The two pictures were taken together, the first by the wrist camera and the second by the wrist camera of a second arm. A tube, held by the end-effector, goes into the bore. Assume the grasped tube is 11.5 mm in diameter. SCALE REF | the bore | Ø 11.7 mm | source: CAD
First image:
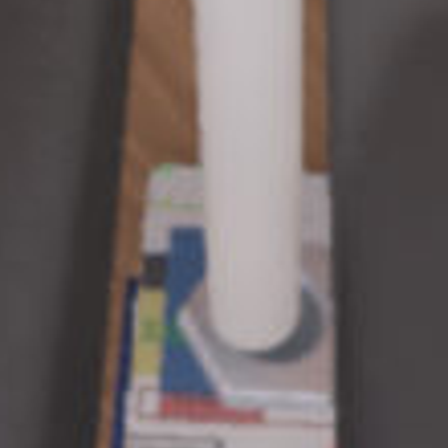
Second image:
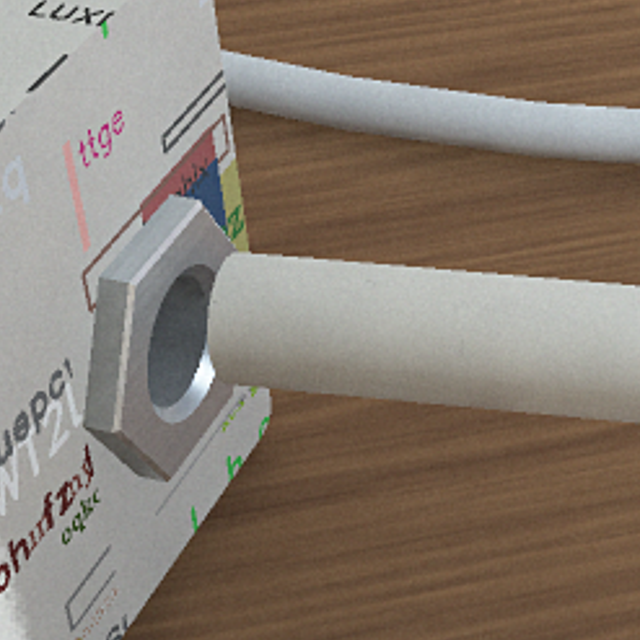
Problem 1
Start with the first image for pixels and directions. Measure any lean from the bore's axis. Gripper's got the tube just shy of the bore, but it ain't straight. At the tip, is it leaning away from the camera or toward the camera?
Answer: Away

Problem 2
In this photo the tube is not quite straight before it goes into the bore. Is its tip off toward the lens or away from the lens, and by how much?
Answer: Away from the lens, 3°

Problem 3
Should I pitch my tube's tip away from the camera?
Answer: No.

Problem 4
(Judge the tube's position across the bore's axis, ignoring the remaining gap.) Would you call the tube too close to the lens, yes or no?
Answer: Yes

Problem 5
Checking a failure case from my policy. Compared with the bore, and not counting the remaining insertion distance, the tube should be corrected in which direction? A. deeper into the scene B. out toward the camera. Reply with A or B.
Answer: A

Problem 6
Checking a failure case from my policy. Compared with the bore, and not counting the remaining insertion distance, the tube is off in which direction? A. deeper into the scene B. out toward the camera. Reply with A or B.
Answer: B

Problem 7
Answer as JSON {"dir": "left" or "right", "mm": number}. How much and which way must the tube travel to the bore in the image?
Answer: {"dir": "right", "mm": 3.1}

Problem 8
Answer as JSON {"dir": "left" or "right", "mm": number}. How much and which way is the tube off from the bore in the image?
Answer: {"dir": "left", "mm": 3.1}

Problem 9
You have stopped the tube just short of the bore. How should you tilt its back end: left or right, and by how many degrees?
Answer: Right, 6°

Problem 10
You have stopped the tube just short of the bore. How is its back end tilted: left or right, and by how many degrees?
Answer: Left, 6°
